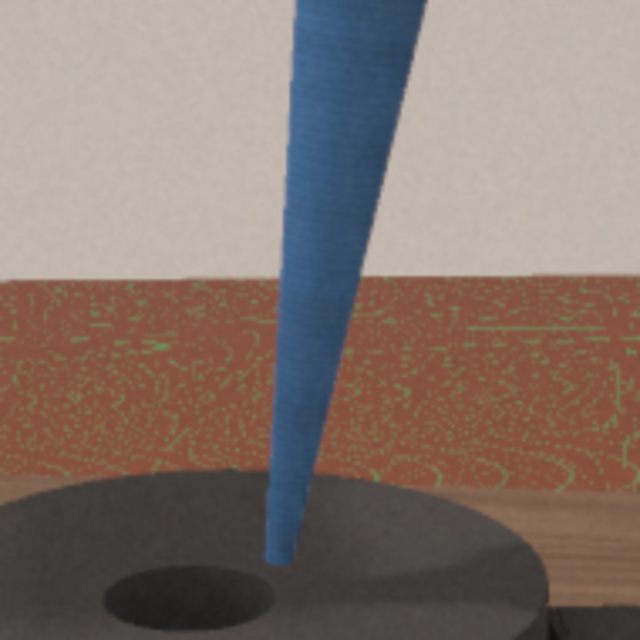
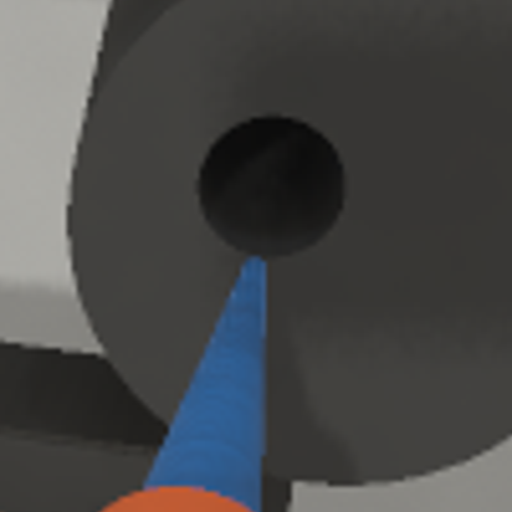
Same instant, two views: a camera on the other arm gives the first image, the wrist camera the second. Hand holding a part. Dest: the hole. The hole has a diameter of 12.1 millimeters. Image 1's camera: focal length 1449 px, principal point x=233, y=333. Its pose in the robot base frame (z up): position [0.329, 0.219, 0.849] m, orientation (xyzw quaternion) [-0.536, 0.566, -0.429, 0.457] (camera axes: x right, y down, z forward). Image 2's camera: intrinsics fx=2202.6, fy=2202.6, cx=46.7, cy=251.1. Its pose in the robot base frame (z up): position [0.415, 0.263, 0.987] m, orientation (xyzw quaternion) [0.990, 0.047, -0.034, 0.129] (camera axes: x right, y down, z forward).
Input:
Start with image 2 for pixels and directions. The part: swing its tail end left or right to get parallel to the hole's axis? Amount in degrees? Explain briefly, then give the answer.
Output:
Tip at x=254, y=268
30 mm back along its center line: x=214, y=448
If it were straight, that would be at x=263, y=403
The difference has a component of 52.7 px left
At about 14.52 px/mm, that's 52.7 / 14.52 = 3.6 mm
Its tail end leans asin(3.6 / 30) = 7° that way, so its tip points right
So: 7 degrees right

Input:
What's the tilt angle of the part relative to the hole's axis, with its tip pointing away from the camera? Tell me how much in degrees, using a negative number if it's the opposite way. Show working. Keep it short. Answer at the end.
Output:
Tip at x=254, y=268
30 mm back along its center line: x=214, y=448
If it were straight, that would be at x=263, y=403
The difference has a component of 44.1 px away from the camera
At about 13.47 px/mm, that's 44.1 / 13.47 = 3.3 mm
Its tail end leans asin(3.3 / 30) = 6° that way, so its tip points towards the camera
So: -6

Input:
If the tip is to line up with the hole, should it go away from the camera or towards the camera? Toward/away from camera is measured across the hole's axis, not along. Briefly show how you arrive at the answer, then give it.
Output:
Image 2: tip at x=254, y=268, hole at x=271, y=187
Image 1: tip at x=278, y=559, hole at x=189, y=596
Let g be the gap along the axis, d the offset away from image 2's camera, and s the offset to the right in image 2
s ≈ -1.9 mm
In image 2 it looks 6.4 mm out along the axis: 0.27 g + 0.96 d + 0.02 s = 6.4
In image 1 it looks 2.4 mm out along the axis: 0.93 g + 0.06 d + 0.37 s = 2.4
Solving: g = 3.0 mm, d = 5.9 mm
So: towards
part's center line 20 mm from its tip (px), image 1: x=319, y=278
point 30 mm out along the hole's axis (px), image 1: x=183, y=162
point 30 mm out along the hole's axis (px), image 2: x=283, y=306
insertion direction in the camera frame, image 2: [0.07, -0.30, 0.95]
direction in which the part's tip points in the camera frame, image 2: [0.18, -0.41, 0.89]
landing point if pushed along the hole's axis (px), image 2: x=254, y=257
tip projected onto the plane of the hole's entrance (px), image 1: x=278, y=600

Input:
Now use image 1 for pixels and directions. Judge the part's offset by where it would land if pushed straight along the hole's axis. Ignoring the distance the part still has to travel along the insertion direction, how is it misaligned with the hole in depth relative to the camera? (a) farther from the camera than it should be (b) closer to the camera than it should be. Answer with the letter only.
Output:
b

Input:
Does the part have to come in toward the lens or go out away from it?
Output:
out
